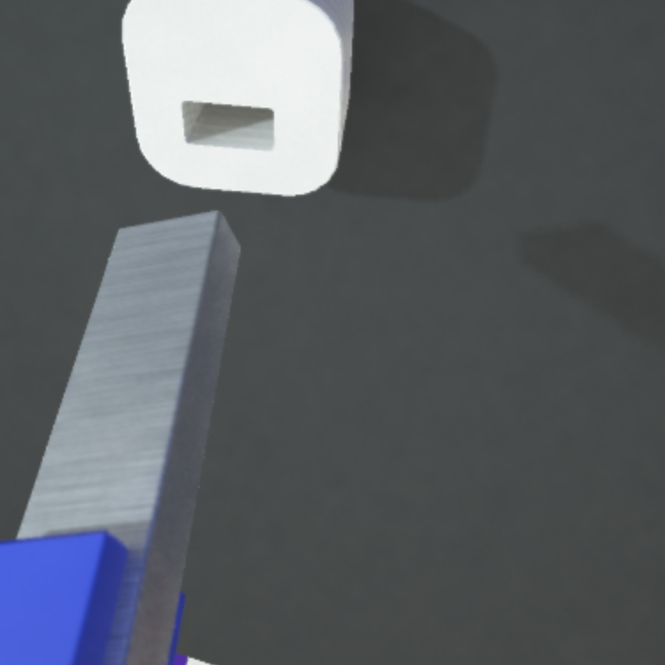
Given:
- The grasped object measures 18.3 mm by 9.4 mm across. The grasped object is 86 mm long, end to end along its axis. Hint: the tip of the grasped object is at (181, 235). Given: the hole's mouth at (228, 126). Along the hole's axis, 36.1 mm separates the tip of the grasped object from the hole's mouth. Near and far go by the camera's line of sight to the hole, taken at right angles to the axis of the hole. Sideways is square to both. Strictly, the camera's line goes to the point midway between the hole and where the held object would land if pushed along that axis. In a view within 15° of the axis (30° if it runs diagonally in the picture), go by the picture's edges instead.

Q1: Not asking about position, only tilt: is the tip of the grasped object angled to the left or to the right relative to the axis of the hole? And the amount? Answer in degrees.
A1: left, 6°
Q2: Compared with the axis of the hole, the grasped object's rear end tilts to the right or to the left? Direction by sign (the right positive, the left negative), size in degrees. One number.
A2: 6
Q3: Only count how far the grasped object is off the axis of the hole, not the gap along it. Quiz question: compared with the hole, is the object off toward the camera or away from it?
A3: Away from it
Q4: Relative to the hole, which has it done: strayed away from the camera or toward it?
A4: away
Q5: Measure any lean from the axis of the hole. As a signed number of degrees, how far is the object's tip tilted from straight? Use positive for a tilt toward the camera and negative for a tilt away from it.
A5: +7°
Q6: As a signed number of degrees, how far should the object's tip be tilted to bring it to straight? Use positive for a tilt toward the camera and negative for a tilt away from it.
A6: -7°
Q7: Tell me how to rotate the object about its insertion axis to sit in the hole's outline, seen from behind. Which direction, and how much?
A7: Clockwise, 18 degrees
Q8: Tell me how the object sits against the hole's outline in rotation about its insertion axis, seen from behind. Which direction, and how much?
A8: Counterclockwise, 18 degrees
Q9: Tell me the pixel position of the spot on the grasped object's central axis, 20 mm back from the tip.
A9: (158, 327)
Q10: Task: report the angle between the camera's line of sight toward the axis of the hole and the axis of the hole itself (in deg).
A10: 30°
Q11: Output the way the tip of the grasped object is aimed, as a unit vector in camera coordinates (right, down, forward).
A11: [0.00, -0.76, 0.65]
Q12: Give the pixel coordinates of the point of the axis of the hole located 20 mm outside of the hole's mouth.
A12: (207, 177)
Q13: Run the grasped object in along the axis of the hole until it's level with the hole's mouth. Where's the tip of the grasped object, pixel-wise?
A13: (224, 133)
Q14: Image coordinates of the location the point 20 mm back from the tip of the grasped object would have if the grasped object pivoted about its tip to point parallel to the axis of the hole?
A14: (148, 312)
